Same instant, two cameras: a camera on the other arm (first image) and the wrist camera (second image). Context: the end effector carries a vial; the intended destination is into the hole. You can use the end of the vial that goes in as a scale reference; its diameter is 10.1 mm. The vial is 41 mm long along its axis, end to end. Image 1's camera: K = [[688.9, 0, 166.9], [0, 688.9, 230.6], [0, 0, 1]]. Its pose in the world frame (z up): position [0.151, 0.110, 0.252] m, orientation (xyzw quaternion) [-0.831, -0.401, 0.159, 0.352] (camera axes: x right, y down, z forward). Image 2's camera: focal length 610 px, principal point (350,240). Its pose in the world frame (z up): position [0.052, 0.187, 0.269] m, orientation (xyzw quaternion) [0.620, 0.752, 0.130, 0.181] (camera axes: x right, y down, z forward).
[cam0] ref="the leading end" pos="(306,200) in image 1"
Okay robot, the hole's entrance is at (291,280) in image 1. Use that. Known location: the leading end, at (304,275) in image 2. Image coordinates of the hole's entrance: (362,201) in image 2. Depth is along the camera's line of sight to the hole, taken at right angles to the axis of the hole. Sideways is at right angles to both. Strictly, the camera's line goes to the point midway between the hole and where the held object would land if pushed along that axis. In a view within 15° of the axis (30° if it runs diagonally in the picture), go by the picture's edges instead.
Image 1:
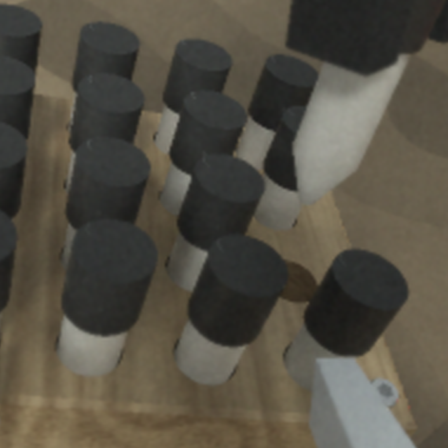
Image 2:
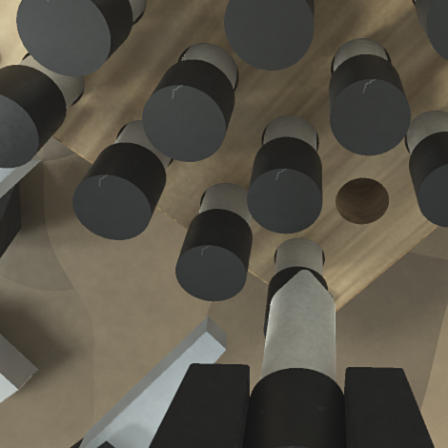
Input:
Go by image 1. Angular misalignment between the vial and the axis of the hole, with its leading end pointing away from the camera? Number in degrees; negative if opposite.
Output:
0
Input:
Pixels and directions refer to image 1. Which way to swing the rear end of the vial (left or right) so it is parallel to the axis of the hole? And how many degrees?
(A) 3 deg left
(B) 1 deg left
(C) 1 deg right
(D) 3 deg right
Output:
D
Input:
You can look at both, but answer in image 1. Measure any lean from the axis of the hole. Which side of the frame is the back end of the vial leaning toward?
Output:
Left
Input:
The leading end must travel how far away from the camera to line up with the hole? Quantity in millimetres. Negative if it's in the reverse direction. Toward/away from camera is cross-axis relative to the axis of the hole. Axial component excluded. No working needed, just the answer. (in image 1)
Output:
10.5
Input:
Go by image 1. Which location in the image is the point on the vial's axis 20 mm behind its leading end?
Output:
(352,90)
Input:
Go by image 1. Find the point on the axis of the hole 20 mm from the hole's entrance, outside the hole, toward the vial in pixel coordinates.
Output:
(331,205)
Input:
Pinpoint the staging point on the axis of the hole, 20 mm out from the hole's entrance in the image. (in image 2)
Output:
(369,258)
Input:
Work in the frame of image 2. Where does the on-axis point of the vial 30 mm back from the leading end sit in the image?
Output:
(297,410)
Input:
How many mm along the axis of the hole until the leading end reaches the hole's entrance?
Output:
26.1 mm
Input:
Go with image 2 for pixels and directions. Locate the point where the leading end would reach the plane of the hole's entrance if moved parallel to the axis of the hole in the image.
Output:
(307,198)
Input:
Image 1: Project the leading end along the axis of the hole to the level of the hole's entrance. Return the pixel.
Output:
(253,304)
